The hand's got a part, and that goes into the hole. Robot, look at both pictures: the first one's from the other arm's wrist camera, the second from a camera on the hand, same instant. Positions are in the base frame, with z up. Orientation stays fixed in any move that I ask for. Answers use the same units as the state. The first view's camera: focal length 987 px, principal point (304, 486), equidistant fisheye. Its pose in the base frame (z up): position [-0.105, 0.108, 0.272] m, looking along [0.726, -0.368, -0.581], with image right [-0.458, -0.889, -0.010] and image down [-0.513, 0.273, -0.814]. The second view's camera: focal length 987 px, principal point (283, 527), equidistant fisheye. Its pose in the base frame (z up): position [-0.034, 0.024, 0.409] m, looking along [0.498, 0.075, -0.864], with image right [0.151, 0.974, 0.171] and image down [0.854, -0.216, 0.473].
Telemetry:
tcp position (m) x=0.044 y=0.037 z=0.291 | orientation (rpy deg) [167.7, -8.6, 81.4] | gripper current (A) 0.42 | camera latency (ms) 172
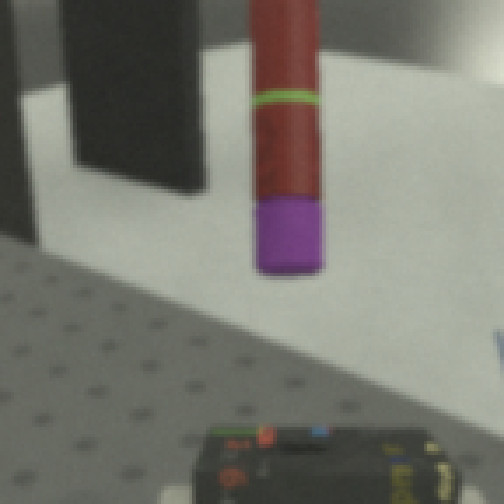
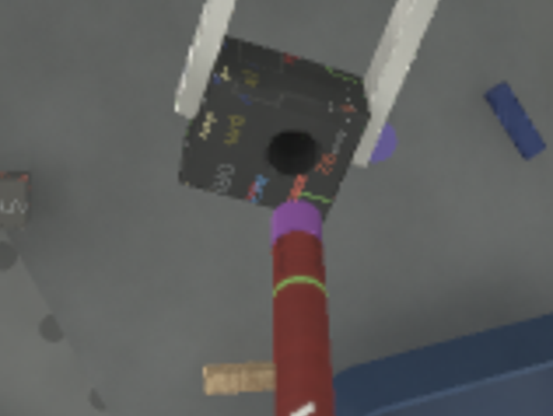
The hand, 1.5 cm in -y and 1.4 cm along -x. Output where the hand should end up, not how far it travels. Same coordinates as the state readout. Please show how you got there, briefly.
Now at x=0.044 y=0.037 z=0.291
Move by x=-0.014 y=-0.015 z=0.000
x: 0.044 - 0.014 = 0.030
y: 0.037 - 0.015 = 0.022
z: 0.291 + 0.000 = 0.291
=> x=0.030 y=0.022 z=0.291
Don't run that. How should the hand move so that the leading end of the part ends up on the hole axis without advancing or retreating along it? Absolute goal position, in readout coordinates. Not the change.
x=0.042 y=0.037 z=0.292
